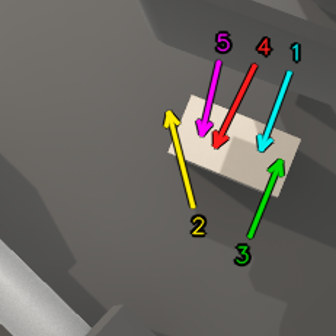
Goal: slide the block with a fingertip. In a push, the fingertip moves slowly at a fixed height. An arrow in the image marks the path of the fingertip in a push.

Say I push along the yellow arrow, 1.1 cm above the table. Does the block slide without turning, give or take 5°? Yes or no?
No
